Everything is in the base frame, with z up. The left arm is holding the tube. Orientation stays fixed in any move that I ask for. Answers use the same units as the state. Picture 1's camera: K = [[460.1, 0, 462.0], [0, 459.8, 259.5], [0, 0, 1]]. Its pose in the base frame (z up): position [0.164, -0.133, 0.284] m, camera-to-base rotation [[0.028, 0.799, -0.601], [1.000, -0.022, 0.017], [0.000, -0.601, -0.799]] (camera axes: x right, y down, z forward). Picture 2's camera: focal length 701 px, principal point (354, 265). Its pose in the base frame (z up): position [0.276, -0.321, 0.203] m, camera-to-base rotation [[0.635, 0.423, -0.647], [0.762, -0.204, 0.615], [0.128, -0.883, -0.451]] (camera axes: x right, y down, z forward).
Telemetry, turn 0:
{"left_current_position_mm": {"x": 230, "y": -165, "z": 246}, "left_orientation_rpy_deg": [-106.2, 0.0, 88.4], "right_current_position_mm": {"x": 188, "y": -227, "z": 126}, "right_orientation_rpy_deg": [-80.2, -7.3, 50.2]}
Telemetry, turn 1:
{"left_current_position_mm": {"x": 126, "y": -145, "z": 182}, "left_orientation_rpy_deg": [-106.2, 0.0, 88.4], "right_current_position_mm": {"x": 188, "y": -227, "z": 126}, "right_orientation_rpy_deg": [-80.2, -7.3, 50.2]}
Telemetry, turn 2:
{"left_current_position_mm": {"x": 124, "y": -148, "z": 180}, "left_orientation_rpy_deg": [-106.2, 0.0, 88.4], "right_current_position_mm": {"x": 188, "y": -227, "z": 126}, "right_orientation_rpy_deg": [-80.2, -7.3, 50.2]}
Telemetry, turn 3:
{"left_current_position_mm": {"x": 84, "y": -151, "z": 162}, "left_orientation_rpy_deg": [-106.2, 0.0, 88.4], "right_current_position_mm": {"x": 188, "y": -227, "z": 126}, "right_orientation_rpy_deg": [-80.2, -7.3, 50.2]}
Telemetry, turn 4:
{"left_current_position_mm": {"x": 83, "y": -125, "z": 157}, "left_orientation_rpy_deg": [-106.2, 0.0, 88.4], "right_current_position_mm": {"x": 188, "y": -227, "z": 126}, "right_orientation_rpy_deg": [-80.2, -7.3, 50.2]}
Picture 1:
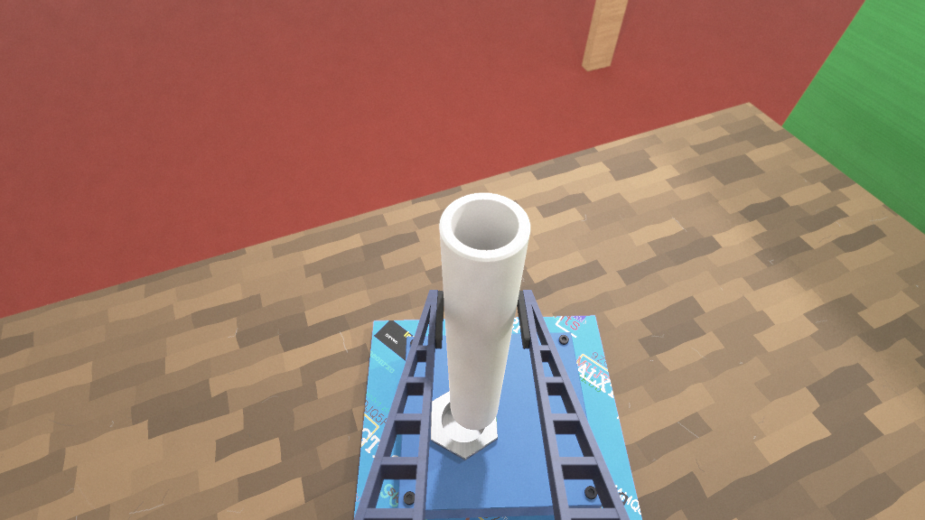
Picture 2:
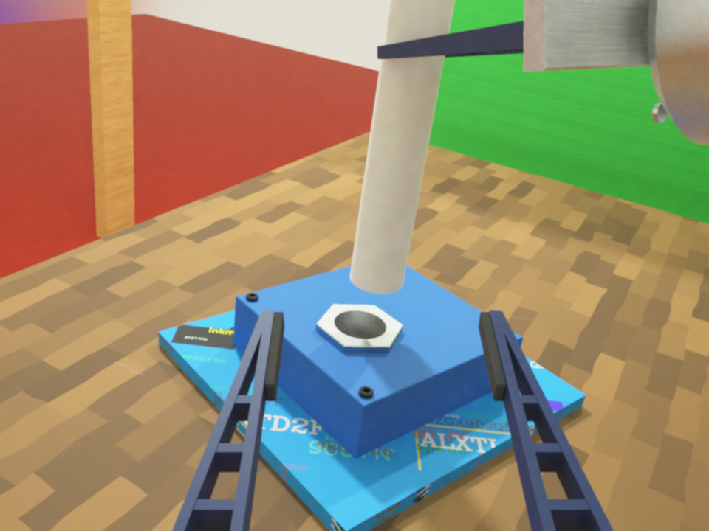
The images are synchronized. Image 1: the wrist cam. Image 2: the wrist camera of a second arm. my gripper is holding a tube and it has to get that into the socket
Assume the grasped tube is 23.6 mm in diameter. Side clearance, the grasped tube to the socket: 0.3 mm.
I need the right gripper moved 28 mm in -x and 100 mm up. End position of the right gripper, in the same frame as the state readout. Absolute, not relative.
{"x": 160, "y": -227, "z": 226}
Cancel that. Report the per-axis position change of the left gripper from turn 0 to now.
{"x": -147, "y": 40, "z": -89}
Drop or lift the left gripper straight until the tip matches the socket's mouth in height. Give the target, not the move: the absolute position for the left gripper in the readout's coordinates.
{"x": 83, "y": -125, "z": 135}
